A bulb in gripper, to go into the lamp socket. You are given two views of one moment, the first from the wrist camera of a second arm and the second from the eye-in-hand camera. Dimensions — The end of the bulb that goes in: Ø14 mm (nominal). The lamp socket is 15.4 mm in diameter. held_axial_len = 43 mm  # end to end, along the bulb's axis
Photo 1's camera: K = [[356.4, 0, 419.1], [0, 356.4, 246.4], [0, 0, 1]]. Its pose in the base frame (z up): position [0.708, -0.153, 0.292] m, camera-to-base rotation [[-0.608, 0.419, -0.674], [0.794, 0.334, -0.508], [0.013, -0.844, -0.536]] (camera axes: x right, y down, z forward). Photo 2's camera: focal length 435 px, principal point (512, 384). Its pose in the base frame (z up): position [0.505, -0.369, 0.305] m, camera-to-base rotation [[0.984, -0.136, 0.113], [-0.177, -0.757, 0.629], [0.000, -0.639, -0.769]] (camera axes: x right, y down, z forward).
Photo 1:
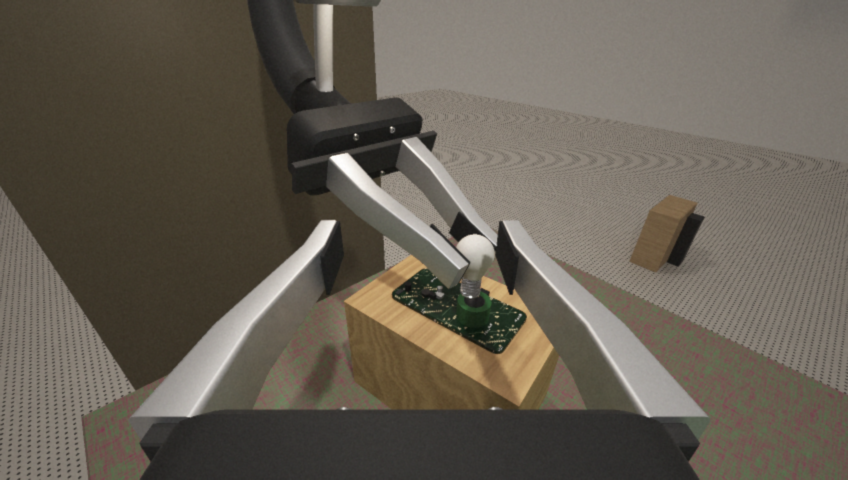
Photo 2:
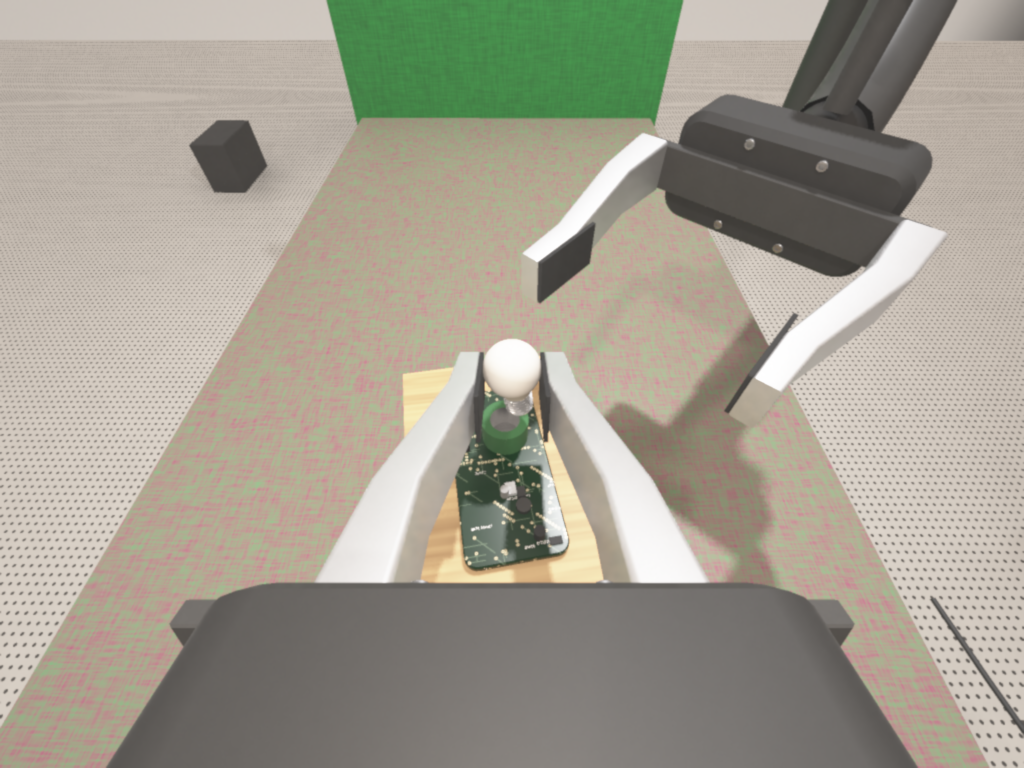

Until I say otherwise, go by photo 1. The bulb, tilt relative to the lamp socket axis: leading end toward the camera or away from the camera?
toward
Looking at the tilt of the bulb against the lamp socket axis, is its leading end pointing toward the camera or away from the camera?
toward
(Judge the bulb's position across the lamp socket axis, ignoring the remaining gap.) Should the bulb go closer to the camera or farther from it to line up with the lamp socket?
Farther
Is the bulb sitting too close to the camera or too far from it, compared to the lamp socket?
Too close
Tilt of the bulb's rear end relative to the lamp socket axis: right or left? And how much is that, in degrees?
0°
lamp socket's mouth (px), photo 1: (474, 300)
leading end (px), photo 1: (469, 293)
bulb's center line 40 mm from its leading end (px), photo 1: (476, 240)
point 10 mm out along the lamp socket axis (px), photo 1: (475, 289)
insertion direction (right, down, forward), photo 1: [-0.01, 0.84, 0.54]
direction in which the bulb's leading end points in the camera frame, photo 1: [-0.05, 0.91, 0.40]
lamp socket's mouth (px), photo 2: (504, 419)
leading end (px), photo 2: (519, 404)
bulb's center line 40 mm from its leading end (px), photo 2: (509, 354)
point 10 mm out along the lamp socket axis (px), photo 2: (504, 407)
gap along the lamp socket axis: 11.6 mm
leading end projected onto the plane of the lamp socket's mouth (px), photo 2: (519, 418)
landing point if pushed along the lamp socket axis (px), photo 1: (468, 305)
